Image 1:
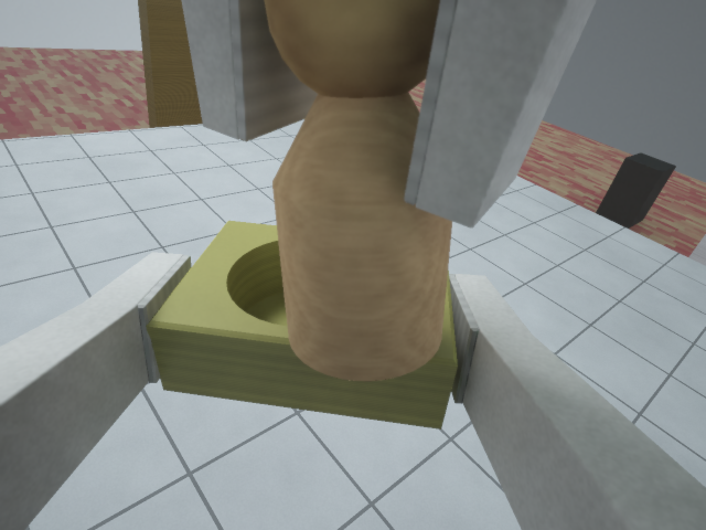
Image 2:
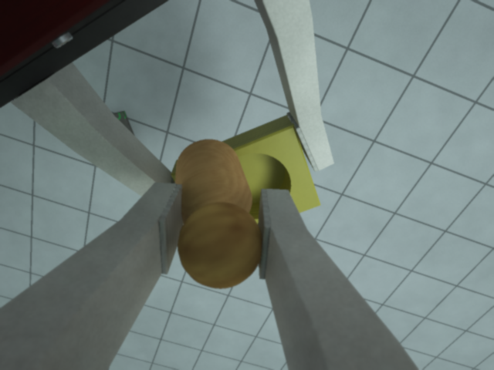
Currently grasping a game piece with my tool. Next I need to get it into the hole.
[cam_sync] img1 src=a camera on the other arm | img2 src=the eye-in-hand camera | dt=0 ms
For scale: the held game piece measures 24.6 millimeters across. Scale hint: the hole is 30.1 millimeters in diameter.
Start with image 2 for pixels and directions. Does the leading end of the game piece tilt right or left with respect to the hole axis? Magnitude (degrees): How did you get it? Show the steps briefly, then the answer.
Leading end at [208, 168]
50 mm back along its center line: [222, 255]
If it were straight, that would be at [199, 247]
The difference has a component of 22.3 px right
At about 4.08 px/mm, that's 22.3 / 4.08 = 5.5 mm
Its rear end leans asin(5.5 / 50) = 6° that way, so its leading end points left
Final answer: Left, 6°
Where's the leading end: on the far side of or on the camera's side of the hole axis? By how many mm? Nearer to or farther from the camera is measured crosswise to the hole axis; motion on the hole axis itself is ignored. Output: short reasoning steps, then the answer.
Image 2: leading end at [208, 168], hole at [254, 188]
Image 1: leading end at [364, 331], hole at [305, 275]
Let g be the gap along the axis, d the offset away from image 2's camera, and s the offset to the right in image 2
s ≈ -17.8 mm
In image 2 it looks -10.8 mm out along the axis: 0.45 g + 0.88 d + 0.14 s = -10.8
In image 1 it looks -9.1 mm out along the axis: 0.82 g + 0.48 d + 0.31 s = -9.1
Solving: g = 1.7 mm, d = -10.3 mm
Final answer: Camera's side, 10.3 mm
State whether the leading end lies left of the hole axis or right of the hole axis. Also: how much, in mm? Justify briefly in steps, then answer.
Leading end at [208, 168], hole at [254, 188]
Gap along the axis ≈ 1.6 mm
Pushed straight in, it lands at [208, 167]
Its miss has a component of 44.7 px left
Scale that way ≈ 2.5 px/mm
Offset = 44.7 / 2.5 = 17.9 mm
Final answer: Left, 17.9 mm
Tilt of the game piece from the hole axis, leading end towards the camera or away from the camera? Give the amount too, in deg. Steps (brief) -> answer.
Leading end at [208, 168]
50 mm back along its center line: [222, 255]
If it were straight, that would be at [199, 247]
The difference has a component of 9.9 px away from the camera
At about 3.28 px/mm, that's 9.9 / 3.28 = 3.0 mm
Its rear end leans asin(3.0 / 50) = 3° that way, so its leading end points towards the camera
Final answer: Towards, 3°
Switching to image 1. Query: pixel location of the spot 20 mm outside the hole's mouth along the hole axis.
[304, 179]
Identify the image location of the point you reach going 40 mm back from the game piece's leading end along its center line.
[362, 59]
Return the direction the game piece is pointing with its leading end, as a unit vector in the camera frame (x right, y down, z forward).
[0.02, 0.88, 0.47]
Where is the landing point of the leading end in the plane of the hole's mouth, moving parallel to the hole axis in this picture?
[364, 338]
